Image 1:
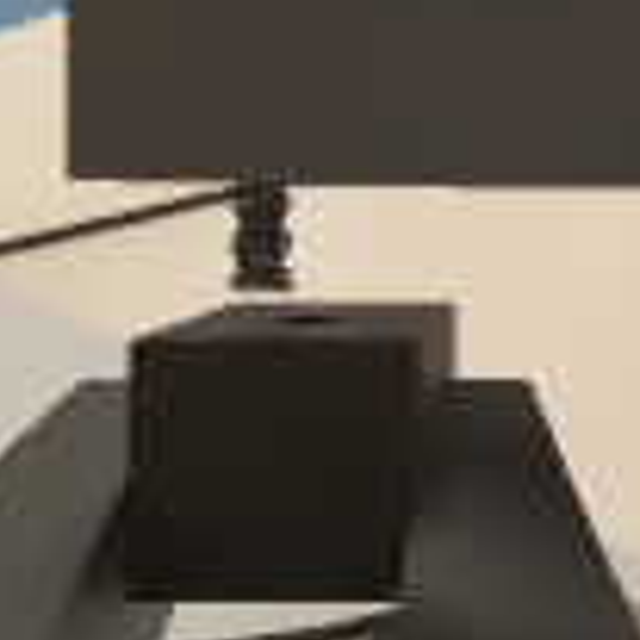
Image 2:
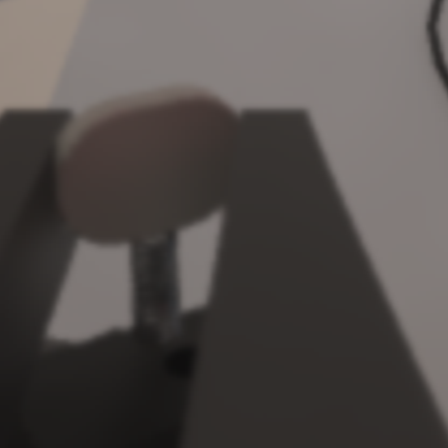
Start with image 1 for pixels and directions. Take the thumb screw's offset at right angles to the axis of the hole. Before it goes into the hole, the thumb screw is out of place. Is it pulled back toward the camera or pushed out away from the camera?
Pulled back
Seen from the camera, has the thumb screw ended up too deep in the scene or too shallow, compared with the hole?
Too shallow
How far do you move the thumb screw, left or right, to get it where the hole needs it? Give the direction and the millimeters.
3.5 mm right
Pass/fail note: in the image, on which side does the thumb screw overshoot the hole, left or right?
Left
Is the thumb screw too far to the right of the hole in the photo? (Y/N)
N
